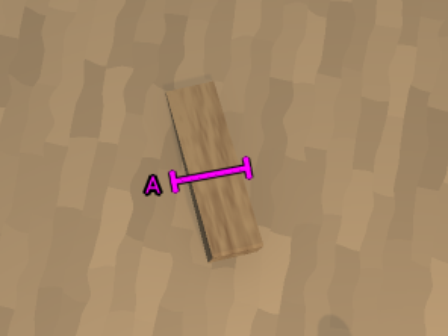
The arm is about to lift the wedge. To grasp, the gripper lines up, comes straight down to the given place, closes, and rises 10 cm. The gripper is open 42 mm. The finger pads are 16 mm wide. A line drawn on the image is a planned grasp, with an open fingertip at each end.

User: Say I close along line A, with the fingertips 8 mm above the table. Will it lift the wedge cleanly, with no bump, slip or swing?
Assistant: Yes.
